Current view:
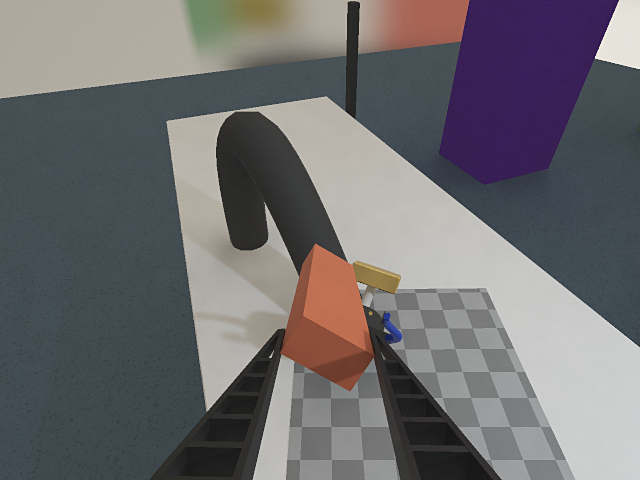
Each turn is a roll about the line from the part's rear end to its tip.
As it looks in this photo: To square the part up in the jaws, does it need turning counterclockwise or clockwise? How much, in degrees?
counterclockwise, 30°
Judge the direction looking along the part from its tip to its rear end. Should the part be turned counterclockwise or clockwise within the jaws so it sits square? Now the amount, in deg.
clockwise, 30°
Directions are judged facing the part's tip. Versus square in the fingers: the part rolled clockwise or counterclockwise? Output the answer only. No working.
counterclockwise
